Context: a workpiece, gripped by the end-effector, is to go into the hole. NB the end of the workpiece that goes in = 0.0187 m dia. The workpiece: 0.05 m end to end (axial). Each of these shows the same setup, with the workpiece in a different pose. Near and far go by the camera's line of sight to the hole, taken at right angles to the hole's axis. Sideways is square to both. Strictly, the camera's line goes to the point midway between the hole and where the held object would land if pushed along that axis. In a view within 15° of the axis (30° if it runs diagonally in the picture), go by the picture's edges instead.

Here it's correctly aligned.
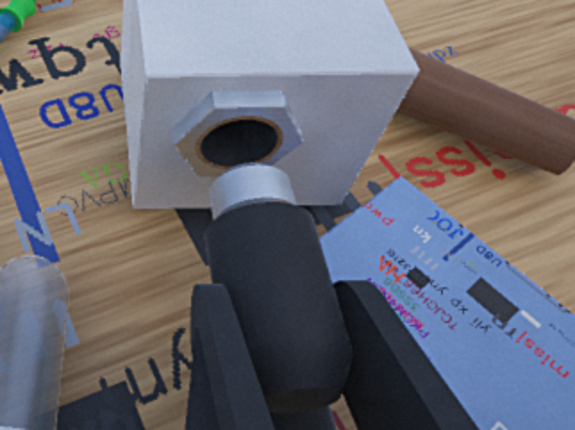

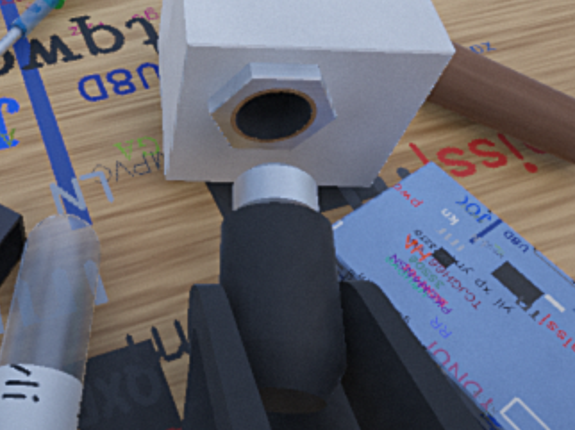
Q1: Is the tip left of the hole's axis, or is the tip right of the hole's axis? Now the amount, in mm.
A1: Left, 2.5 mm

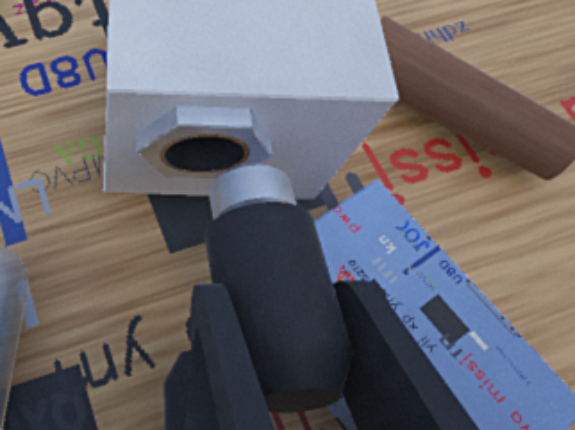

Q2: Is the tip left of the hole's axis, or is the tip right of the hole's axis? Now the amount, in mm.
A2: Right, 9.5 mm

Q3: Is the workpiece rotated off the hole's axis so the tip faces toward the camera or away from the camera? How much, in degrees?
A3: Away, 10°

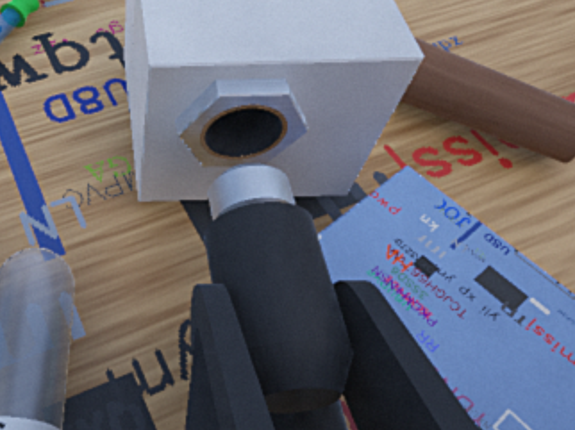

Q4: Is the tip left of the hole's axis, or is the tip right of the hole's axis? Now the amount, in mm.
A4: Left, 1.9 mm

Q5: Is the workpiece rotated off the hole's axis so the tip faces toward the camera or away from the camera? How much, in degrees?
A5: 0°

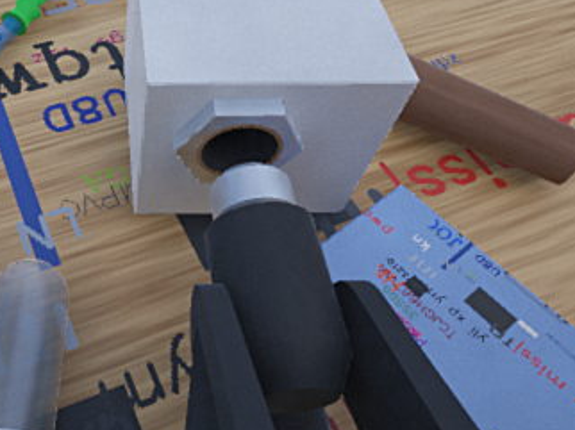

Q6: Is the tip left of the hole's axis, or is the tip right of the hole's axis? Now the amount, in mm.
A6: Right, 0.5 mm

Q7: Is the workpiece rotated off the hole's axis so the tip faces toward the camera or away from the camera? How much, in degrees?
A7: 0°

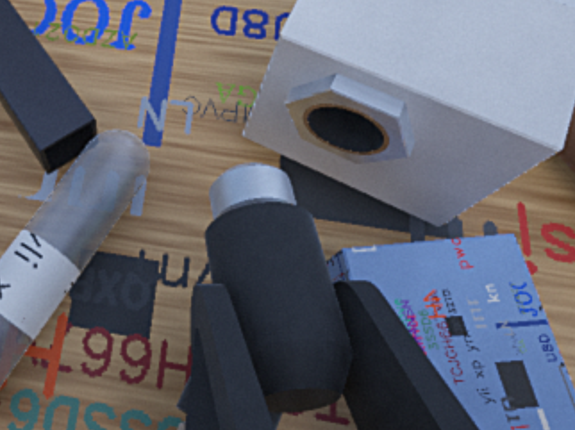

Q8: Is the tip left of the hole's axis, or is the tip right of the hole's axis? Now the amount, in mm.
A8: Left, 16.0 mm

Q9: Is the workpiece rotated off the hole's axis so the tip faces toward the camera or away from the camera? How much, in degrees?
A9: Away, 14°

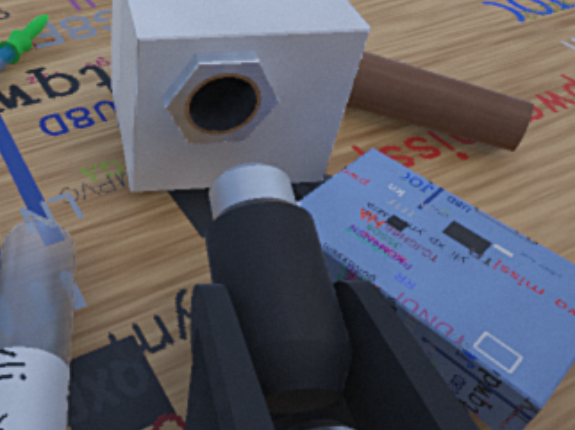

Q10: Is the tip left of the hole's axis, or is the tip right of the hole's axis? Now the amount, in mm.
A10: Left, 1.1 mm

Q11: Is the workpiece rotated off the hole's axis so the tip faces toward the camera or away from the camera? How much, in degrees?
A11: Toward, 9°

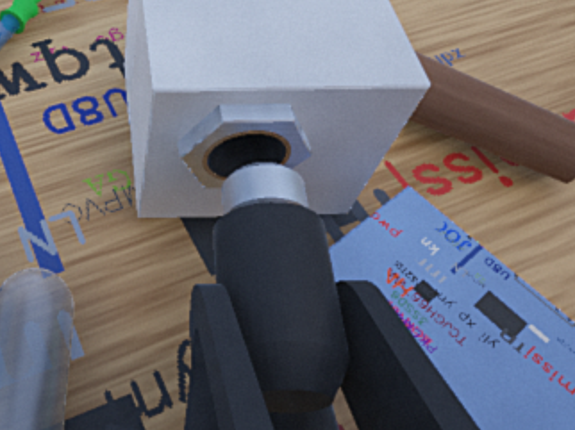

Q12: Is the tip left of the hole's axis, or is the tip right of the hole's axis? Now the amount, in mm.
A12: Right, 2.3 mm

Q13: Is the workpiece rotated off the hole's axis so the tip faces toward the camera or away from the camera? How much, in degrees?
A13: Away, 2°
